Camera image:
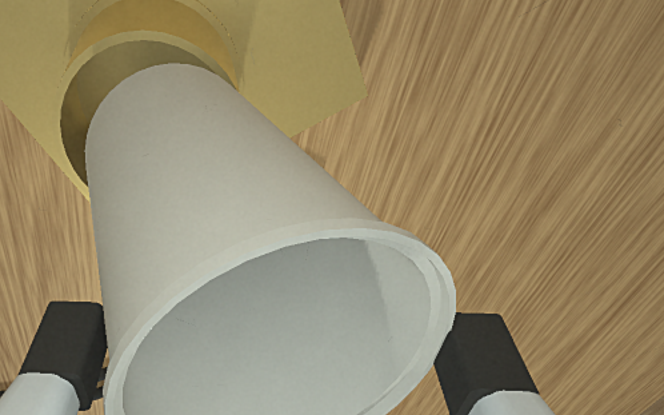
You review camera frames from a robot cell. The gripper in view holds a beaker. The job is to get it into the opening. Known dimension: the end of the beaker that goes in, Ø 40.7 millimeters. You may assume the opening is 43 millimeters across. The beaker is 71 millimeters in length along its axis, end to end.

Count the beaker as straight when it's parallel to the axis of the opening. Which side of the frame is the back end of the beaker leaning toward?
Right

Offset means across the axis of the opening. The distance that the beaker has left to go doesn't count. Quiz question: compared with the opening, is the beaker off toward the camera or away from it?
Away from it

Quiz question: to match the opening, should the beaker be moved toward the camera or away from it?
Toward it

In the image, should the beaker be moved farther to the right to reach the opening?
No

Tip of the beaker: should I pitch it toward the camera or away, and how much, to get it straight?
Toward, 2°

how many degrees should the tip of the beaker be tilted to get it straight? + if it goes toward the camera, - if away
+2°

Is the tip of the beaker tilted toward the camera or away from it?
away
